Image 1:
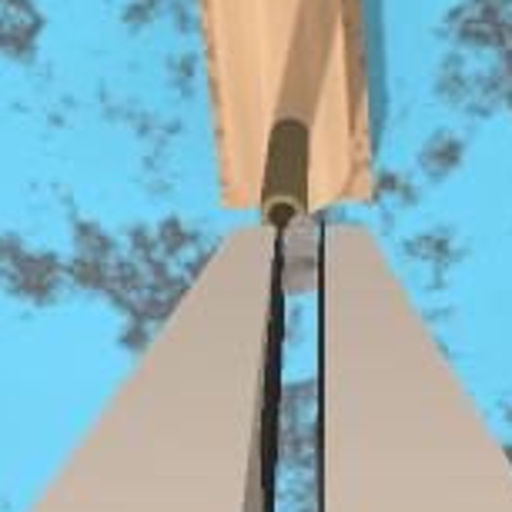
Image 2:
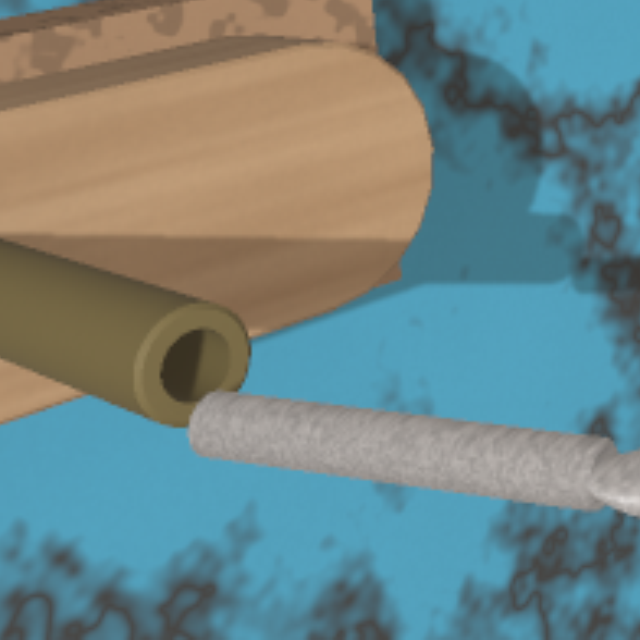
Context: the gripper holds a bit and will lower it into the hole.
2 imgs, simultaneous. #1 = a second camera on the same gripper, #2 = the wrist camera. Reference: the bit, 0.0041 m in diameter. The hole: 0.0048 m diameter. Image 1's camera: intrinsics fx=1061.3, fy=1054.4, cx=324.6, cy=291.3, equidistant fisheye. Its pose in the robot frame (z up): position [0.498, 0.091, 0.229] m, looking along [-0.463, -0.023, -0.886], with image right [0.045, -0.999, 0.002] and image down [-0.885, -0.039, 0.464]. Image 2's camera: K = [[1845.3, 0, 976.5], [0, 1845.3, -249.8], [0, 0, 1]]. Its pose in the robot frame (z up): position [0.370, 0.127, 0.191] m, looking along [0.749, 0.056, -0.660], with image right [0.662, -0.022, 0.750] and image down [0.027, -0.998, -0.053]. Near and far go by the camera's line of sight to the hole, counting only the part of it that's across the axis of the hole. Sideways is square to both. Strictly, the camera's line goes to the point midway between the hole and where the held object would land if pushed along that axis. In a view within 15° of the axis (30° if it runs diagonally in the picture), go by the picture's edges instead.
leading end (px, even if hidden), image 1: (301, 225)
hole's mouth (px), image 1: (282, 215)
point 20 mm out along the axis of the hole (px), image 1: (278, 269)
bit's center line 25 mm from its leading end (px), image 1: (301, 241)
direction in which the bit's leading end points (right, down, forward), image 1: [-0.02, -0.15, 0.99]
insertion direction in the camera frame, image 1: [0.00, -0.46, 0.89]
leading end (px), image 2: (207, 423)
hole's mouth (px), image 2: (196, 365)
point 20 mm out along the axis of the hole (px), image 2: (355, 422)
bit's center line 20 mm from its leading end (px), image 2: (460, 456)
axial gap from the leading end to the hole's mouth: 2.7 mm
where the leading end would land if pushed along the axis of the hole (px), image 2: (188, 415)
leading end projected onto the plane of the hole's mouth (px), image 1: (301, 219)

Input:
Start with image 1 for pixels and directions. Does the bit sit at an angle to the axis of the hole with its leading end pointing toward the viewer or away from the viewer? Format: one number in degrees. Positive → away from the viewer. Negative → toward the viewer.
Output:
19

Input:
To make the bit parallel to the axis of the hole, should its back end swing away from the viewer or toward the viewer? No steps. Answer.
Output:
away

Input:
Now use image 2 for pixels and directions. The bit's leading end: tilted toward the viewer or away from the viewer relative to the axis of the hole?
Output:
toward
